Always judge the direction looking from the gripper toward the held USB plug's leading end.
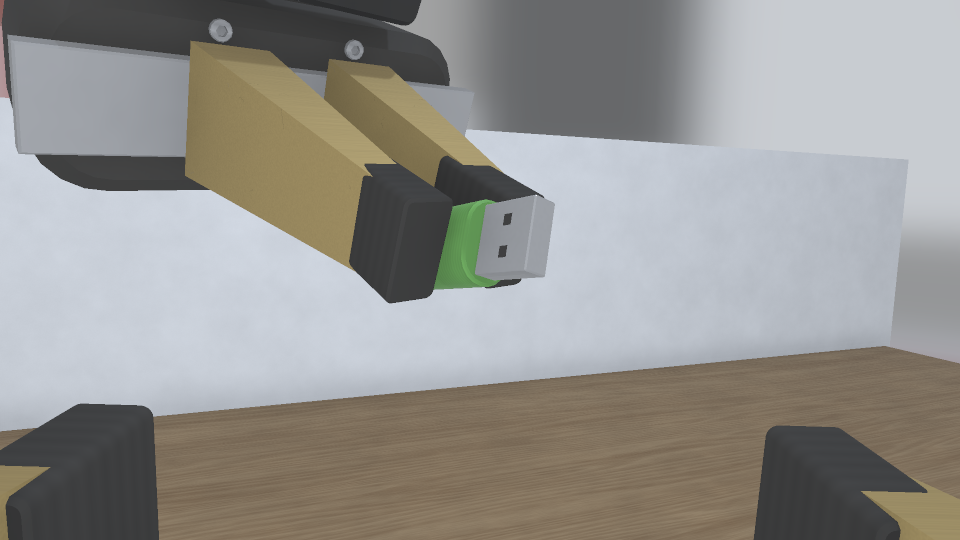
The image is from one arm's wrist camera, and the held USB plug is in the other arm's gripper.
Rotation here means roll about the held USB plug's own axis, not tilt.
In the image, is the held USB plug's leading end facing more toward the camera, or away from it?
Toward
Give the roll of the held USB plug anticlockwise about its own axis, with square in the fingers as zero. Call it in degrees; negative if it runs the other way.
19.7
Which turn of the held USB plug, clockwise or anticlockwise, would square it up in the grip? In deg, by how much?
19.7° clockwise
